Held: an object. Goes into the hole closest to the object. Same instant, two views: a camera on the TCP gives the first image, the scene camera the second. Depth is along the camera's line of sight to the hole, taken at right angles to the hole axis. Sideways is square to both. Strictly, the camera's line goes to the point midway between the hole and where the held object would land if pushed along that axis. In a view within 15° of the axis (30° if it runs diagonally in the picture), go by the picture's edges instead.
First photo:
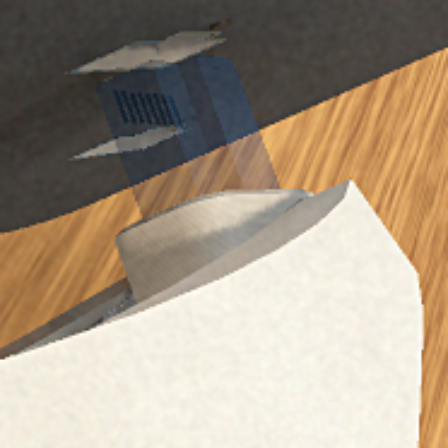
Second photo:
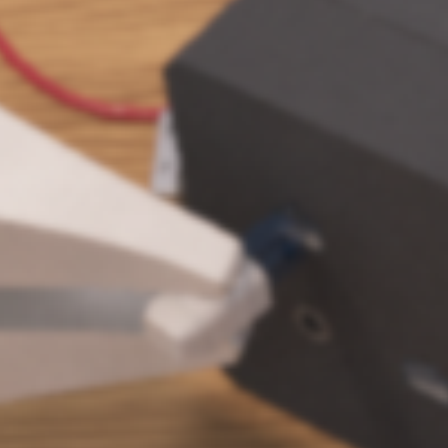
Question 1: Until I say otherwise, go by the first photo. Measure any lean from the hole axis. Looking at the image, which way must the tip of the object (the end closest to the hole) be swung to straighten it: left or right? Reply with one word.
left
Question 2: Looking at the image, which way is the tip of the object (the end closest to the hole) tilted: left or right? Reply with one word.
right
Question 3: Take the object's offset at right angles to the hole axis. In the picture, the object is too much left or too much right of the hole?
Too much right
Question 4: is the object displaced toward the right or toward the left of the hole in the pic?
toward the right
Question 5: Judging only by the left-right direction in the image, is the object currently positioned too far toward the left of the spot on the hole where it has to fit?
No
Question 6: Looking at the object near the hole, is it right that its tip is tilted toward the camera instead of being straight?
No
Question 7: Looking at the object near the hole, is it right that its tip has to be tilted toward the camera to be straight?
Yes
